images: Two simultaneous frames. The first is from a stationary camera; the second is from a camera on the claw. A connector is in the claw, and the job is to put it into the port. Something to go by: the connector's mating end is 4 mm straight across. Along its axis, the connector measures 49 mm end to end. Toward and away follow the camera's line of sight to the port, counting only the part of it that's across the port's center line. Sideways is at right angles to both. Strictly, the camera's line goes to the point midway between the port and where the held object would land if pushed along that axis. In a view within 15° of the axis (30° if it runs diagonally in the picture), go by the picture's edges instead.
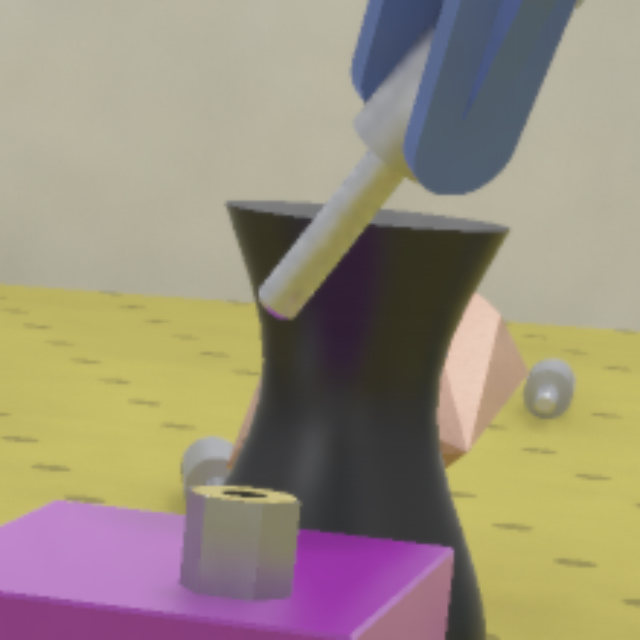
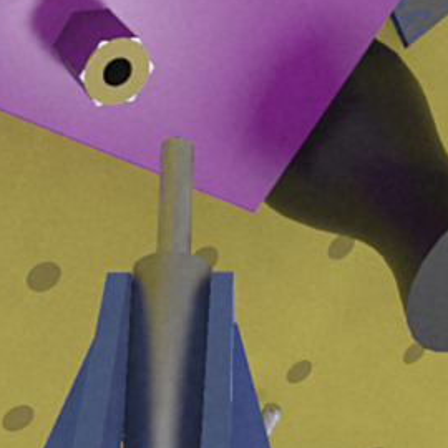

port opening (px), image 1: [244, 494]
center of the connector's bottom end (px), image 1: [272, 308]
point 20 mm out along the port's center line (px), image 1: [265, 271]
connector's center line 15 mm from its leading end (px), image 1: [374, 179]
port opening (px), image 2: [117, 72]
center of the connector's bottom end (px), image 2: [177, 143]
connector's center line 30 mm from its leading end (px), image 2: [169, 367]
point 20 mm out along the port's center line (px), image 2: [189, 149]
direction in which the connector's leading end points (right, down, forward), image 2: [0.00, -0.88, 0.47]
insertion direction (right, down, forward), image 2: [-0.49, -0.59, 0.64]
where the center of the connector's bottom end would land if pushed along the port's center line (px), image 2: [118, 79]
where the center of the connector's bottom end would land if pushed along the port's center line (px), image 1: [254, 494]
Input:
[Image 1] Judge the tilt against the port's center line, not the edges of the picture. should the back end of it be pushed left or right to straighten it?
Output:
left
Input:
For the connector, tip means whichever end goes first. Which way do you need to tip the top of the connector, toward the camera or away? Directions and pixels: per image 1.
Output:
away
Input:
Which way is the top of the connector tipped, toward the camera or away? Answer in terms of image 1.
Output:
toward
